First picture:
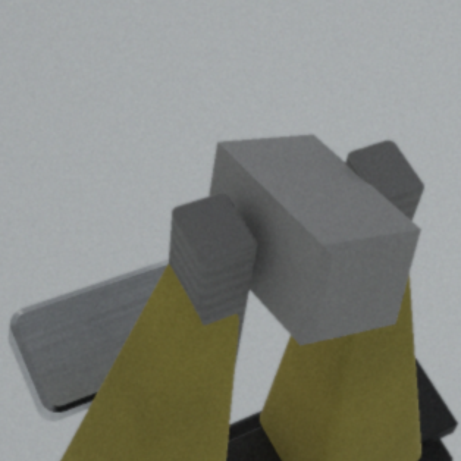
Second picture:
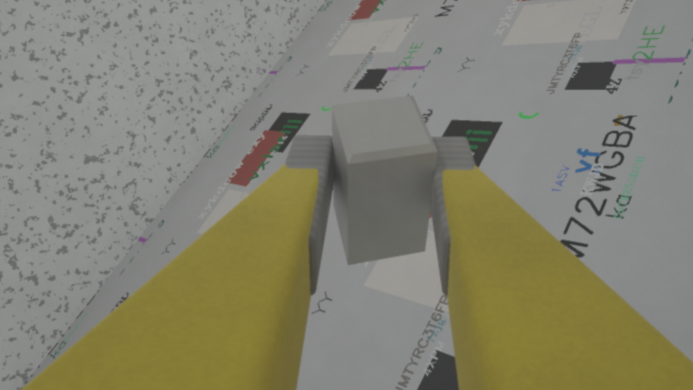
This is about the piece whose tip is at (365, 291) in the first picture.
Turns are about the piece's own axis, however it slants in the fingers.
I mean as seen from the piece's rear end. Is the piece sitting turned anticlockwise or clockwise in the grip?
anticlockwise
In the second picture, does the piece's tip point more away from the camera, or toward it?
away
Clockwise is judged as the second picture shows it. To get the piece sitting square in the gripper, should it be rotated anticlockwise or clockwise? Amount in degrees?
clockwise, 14°
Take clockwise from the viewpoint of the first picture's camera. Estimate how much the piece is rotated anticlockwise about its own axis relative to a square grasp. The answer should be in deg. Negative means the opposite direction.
-14
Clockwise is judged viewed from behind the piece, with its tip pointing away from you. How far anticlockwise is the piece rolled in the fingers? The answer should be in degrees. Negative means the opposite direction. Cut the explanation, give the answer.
14
